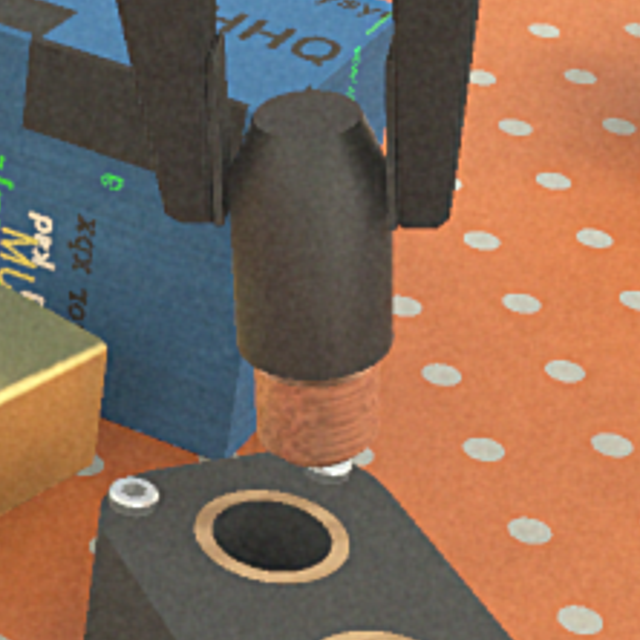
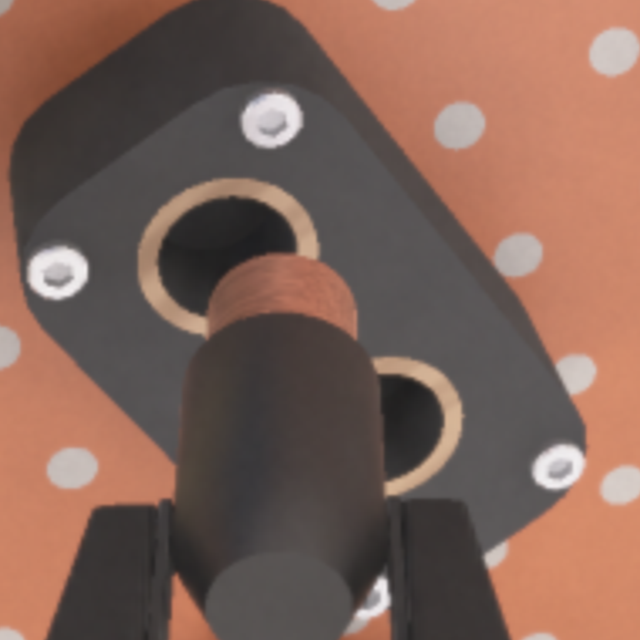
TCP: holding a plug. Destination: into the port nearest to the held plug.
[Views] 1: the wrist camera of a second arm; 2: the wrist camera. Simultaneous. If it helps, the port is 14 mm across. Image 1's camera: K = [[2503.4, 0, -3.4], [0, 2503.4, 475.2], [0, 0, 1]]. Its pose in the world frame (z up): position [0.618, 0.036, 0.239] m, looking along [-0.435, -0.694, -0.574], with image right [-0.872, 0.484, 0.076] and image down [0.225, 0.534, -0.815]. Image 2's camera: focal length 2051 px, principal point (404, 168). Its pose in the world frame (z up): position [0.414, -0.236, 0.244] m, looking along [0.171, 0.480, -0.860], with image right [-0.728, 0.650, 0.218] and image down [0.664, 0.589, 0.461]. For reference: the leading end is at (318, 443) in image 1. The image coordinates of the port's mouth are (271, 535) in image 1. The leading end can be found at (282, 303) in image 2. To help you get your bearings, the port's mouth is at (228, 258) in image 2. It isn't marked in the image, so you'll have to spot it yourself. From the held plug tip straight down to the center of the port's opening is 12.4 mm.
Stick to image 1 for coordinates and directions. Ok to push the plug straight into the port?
No. Swing the plug's back end 10 deg right, pivoting on its leading end. Shift the plug 0.3 cm left and 0.2 cm toward the camera. Then push it straight in.
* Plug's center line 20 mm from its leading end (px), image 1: (313, 291)
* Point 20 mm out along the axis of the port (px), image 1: (297, 390)
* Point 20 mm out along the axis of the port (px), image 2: (260, 369)
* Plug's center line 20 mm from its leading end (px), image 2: (281, 435)
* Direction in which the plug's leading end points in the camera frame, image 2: [-0.05, -0.50, 0.86]
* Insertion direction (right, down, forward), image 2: [-0.22, -0.46, 0.86]
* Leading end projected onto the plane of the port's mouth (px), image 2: (261, 238)
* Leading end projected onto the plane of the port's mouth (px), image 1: (302, 532)
